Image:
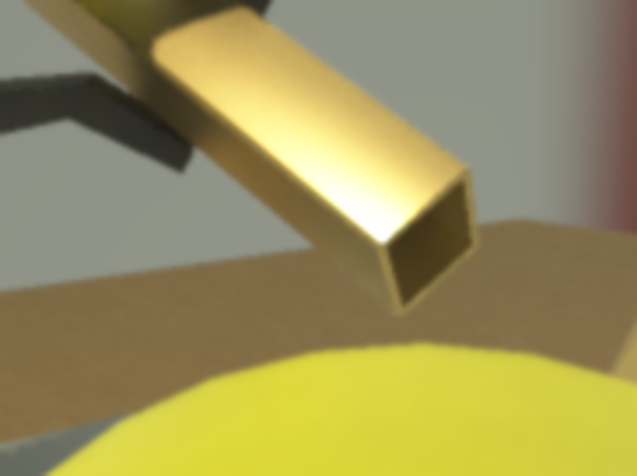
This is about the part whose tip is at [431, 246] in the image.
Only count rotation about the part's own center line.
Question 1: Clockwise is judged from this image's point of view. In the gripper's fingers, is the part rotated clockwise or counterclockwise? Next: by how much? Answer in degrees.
Clockwise, 30 degrees
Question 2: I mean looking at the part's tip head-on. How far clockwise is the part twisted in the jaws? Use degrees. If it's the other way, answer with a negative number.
30
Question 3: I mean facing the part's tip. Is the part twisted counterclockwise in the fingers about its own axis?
No
